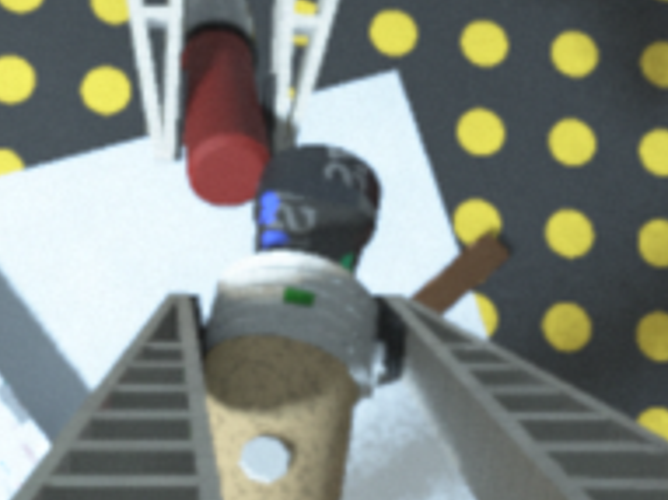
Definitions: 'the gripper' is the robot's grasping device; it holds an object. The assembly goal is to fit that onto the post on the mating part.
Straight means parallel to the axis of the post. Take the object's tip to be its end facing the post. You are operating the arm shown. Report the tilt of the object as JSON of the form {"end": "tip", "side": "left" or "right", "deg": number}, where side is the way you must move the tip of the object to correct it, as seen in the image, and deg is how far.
{"end": "tip", "side": "left", "deg": 18}
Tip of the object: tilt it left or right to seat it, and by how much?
Left by 18°
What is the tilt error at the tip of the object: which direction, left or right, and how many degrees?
Right, 18°
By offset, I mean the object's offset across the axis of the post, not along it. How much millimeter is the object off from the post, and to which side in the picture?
16 mm to the right
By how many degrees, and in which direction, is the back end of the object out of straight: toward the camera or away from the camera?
11°, away from the camera
